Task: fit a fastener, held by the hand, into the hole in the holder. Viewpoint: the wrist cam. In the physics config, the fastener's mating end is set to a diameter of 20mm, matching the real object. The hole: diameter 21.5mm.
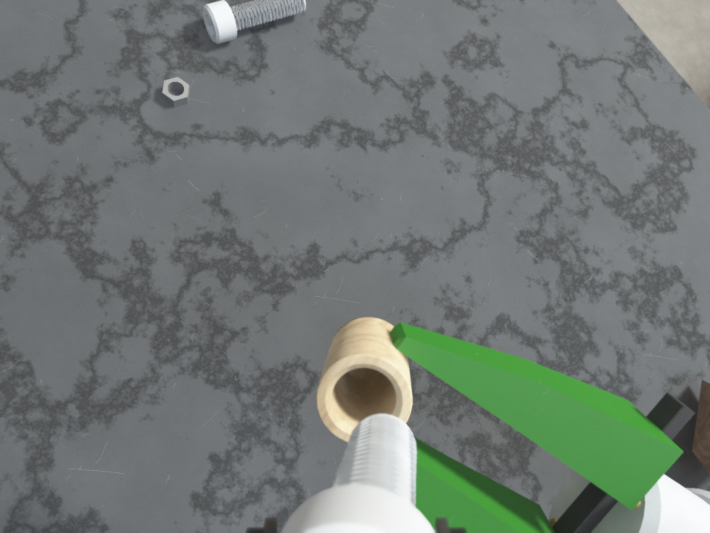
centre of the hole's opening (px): [363, 400]
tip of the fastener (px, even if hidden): [382, 445]
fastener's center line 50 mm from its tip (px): [367, 524]
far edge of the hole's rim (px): [362, 431]
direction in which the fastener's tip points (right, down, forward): [0.11, -0.05, 0.99]
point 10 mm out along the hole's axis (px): [362, 413]
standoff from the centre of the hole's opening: 22.6 mm
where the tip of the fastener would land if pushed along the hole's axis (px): [383, 414]
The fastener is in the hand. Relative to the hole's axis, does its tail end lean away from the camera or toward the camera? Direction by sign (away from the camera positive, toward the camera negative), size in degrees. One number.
-7
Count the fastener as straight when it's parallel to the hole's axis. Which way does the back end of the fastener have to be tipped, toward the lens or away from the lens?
Away from the lens
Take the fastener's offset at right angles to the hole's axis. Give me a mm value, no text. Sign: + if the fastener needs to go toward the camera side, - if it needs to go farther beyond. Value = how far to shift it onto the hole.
4.2
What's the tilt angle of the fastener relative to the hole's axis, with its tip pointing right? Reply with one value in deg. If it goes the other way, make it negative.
4
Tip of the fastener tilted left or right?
Right
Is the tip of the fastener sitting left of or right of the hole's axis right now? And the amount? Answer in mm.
right, 6.6 mm
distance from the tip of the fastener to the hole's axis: 7.8 mm
